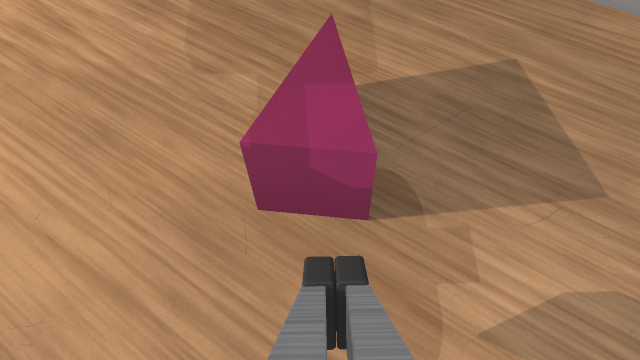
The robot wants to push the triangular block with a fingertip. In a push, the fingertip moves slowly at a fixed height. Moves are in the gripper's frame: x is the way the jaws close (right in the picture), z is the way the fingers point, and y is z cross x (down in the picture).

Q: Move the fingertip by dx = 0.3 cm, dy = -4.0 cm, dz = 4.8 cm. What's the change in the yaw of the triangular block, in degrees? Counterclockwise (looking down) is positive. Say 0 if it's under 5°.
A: 13

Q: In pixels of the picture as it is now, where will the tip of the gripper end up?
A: (338, 124)

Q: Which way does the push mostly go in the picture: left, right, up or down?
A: up

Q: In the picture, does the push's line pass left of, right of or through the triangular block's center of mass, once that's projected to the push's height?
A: Right of it

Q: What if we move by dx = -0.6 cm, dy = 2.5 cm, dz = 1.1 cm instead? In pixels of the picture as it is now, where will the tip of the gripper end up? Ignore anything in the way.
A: (315, 341)

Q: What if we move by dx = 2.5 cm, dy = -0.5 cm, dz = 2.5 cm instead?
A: (404, 236)

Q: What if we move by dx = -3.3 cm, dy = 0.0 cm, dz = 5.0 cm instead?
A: (248, 227)

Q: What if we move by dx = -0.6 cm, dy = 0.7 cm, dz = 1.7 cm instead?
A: (315, 280)
